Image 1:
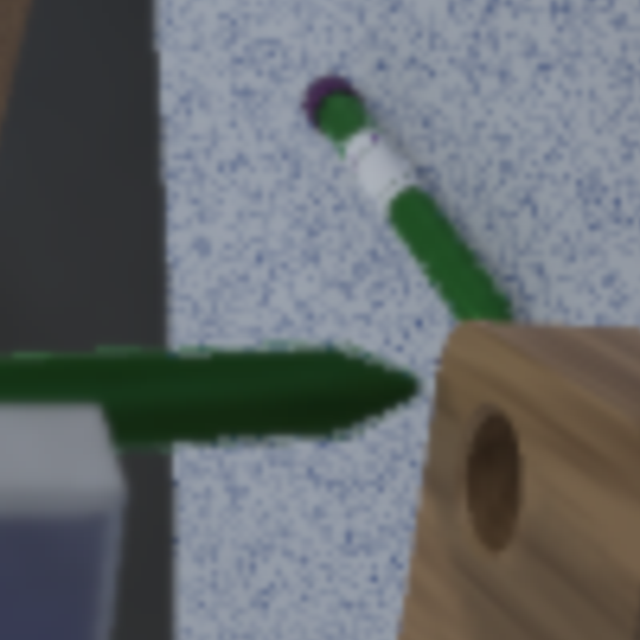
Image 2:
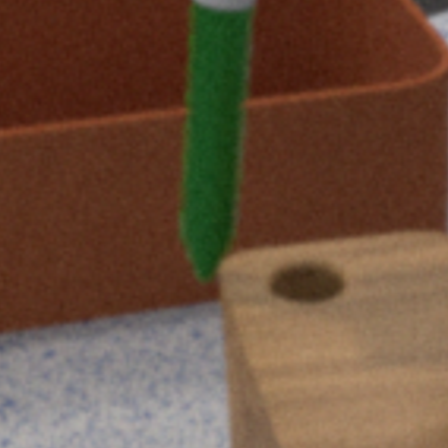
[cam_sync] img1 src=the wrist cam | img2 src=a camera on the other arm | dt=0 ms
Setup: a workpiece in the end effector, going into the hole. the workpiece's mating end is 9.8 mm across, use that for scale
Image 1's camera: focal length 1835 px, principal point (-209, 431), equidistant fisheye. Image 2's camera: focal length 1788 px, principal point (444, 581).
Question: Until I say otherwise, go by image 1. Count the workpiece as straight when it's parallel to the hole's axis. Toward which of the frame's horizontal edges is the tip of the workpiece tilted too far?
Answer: Toward the top edge
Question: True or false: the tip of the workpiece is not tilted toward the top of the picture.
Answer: False
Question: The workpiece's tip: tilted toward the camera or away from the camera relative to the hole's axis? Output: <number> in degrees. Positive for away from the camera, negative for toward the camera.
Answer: 6
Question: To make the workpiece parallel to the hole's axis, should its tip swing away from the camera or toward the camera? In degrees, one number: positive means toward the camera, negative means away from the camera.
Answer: 6
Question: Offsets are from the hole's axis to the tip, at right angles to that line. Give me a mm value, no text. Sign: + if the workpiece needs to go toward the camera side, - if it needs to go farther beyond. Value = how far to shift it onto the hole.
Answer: 15.6
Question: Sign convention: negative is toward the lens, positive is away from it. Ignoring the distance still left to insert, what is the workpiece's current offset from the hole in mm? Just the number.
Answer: 15.6
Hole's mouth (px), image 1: (487, 482)
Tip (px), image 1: (420, 387)
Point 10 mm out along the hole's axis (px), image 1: (389, 481)
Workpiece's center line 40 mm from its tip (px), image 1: (44, 404)
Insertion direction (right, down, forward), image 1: [1.00, 0.02, 0.07]
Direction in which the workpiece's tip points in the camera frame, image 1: [0.99, -0.05, 0.17]
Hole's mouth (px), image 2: (307, 281)
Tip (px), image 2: (205, 279)
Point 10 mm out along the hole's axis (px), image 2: (306, 230)
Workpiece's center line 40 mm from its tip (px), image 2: (219, 62)
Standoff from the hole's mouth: 0.3 mm
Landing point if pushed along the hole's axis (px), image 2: (205, 281)
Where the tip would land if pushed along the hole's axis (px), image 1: (422, 387)
